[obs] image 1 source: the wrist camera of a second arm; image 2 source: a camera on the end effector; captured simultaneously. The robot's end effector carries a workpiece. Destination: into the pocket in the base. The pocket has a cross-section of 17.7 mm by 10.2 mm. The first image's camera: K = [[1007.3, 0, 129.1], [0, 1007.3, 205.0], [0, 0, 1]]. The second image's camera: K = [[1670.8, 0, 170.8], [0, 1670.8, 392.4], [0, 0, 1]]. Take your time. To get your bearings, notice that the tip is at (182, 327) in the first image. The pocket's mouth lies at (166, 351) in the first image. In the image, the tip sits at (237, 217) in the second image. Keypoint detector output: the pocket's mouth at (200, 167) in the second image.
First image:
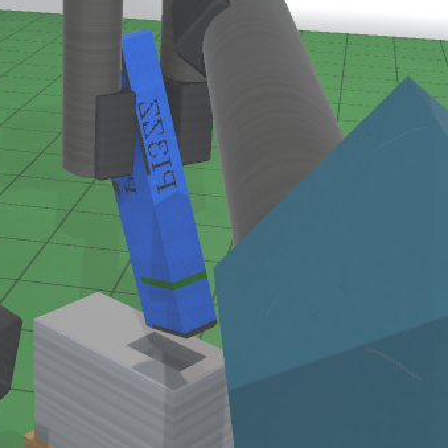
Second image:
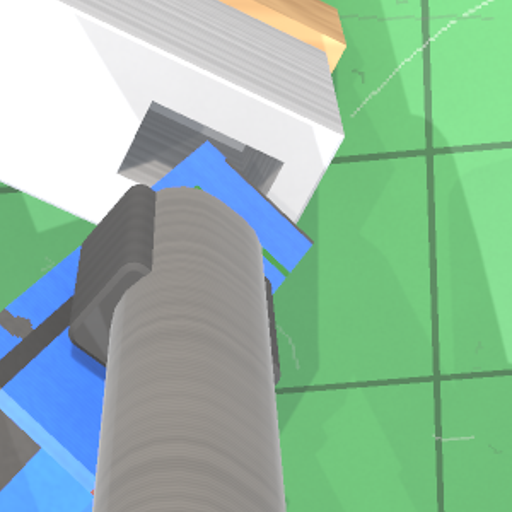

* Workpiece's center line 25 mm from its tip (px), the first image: (158, 228)
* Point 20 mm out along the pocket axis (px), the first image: (169, 277)
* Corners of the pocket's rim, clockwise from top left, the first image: (126, 345), (154, 331), (207, 357), (179, 372)
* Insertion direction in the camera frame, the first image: [-0.03, 0.93, 0.36]
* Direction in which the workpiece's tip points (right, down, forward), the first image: [0.23, 0.95, 0.19]
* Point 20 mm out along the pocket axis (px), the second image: (199, 230)
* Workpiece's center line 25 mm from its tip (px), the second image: (171, 284)
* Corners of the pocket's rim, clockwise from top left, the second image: (152, 100), (284, 162), (246, 232), (116, 173)
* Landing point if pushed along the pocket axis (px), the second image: (236, 190)
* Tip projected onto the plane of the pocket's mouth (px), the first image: (180, 359)
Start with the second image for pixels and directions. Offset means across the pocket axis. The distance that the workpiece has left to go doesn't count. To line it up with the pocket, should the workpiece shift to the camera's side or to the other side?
the camera's side
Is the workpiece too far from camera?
Yes
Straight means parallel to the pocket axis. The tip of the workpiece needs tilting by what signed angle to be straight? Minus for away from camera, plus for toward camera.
+5°
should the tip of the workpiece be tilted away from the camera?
no
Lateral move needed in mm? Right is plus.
-4.3 mm
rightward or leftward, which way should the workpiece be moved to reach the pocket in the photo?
leftward
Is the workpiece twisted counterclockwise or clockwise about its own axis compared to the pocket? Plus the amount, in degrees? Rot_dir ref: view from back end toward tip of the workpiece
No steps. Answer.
Clockwise, 14°
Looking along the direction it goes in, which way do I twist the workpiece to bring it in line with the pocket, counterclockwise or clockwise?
Twist it 14° counterclockwise.
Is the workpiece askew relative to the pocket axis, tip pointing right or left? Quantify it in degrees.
Right, 17°
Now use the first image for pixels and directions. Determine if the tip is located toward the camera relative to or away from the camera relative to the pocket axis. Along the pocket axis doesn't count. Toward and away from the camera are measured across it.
Toward
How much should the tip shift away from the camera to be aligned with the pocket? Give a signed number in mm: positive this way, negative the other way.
3.9
